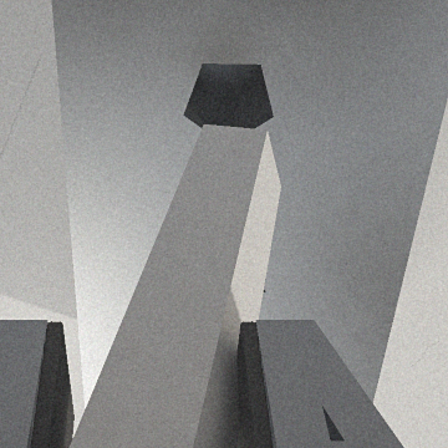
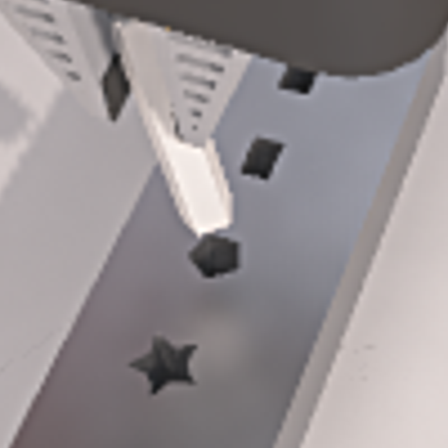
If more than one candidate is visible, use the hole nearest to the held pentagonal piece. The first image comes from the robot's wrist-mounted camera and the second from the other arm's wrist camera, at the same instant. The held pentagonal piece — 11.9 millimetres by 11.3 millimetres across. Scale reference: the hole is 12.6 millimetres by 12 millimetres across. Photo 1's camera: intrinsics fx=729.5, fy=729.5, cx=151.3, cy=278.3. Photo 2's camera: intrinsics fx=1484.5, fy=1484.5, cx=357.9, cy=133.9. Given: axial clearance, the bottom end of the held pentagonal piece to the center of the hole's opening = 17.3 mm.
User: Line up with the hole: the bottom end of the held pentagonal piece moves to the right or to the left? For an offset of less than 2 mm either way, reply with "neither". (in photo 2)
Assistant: neither
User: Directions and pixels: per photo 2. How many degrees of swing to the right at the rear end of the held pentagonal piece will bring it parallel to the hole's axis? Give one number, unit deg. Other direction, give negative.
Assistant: +8
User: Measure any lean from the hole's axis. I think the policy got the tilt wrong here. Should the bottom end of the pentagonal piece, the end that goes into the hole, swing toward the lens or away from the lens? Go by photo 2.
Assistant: away
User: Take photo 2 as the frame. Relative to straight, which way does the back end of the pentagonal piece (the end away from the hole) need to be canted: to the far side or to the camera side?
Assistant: Camera side
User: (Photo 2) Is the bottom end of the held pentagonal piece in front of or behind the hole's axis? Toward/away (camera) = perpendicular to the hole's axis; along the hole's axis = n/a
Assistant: in front
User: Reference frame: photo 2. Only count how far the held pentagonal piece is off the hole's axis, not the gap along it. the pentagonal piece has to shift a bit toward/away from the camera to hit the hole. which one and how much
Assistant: away, 0.7 mm
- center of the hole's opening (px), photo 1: (229, 102)
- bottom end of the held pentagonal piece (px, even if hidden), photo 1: (233, 165)
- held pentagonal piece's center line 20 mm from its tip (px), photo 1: (205, 255)
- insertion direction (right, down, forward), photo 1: [0.06, -0.59, 0.81]
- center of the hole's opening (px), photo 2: (216, 255)
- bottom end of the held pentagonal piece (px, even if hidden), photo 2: (208, 215)
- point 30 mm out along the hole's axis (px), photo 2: (205, 178)
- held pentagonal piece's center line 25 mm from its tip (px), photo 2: (181, 140)
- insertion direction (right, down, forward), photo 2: [0.00, 0.62, 0.79]
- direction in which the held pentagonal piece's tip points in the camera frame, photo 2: [0.15, 0.66, 0.74]
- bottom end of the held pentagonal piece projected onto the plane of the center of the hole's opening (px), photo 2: (214, 258)
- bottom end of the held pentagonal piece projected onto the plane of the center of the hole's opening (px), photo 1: (228, 107)
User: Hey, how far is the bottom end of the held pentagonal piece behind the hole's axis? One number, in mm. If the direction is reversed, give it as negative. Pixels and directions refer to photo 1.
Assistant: +0.8
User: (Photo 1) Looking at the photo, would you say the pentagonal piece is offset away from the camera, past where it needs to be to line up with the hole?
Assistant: Yes
